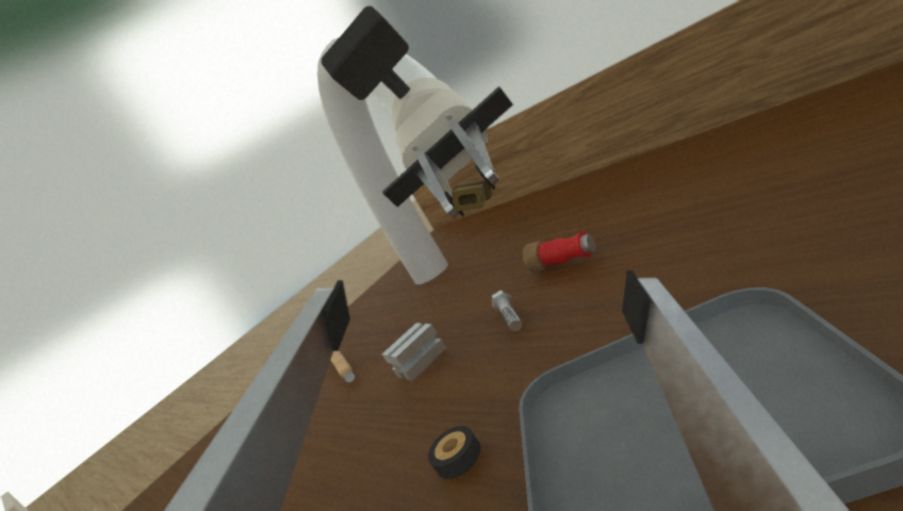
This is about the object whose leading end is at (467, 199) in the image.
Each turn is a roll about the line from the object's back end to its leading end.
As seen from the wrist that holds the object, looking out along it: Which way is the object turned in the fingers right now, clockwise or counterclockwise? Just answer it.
Counterclockwise
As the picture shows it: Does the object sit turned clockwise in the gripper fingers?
Yes
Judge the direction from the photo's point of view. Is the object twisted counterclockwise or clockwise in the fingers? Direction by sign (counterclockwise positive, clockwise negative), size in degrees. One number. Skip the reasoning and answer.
-31
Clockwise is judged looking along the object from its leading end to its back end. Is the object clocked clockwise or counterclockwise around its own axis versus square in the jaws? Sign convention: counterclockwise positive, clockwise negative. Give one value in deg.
-31
